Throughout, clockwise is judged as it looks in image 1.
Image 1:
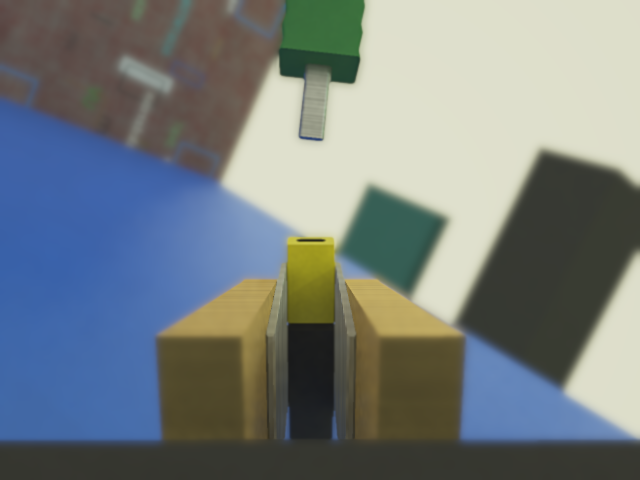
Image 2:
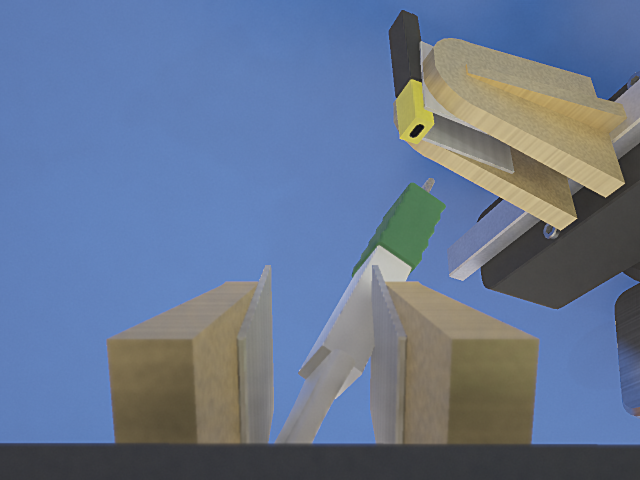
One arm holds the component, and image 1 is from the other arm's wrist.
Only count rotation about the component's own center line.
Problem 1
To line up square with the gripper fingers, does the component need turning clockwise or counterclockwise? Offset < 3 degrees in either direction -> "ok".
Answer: Clockwise
